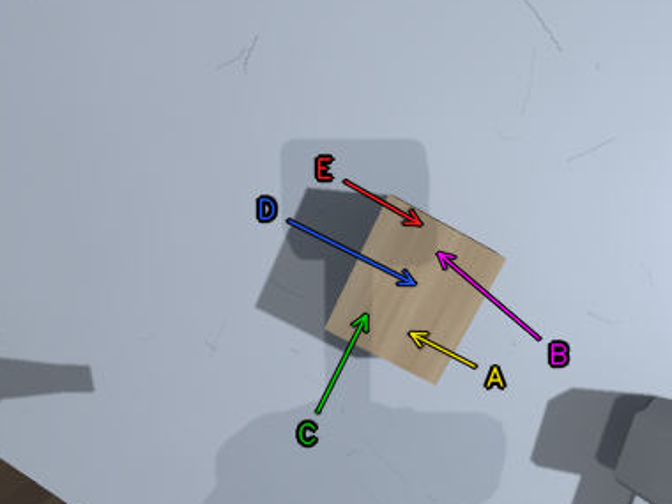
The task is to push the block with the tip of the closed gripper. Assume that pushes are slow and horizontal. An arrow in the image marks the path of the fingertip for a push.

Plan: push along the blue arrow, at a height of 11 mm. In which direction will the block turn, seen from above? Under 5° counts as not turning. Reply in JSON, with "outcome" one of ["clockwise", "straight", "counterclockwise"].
{"outcome": "straight"}

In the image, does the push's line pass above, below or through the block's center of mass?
Through it
